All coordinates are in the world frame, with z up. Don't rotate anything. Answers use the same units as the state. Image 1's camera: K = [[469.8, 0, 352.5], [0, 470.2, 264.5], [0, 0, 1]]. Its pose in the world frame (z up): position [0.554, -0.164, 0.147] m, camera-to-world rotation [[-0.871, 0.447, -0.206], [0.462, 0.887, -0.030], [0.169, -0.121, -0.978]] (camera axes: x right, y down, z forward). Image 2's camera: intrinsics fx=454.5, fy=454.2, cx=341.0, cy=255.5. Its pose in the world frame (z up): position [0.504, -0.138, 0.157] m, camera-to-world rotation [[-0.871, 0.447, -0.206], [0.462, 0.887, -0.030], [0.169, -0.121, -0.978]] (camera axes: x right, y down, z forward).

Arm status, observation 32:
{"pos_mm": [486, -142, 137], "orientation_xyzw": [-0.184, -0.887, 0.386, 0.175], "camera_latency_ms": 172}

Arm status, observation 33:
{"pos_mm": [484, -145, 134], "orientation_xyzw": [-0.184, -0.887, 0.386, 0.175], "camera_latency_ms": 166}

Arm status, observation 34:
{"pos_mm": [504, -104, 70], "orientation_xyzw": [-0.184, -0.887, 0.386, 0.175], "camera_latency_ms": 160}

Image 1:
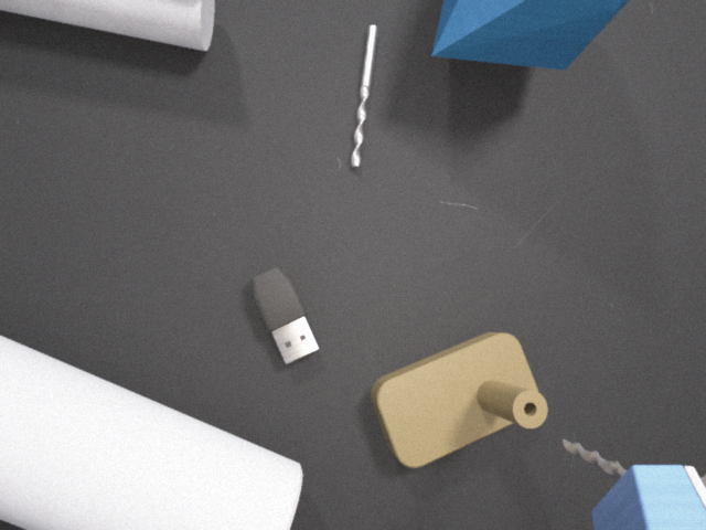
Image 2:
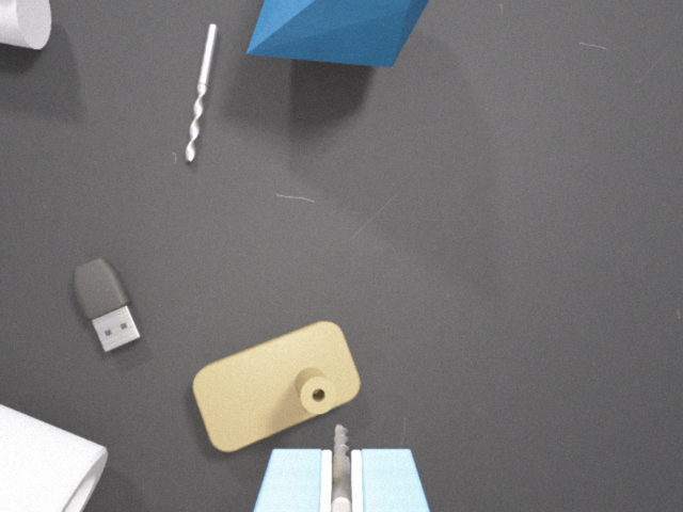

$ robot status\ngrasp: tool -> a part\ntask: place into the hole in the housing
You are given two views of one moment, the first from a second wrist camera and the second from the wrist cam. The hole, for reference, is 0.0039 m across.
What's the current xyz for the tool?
[504, -104, 70]
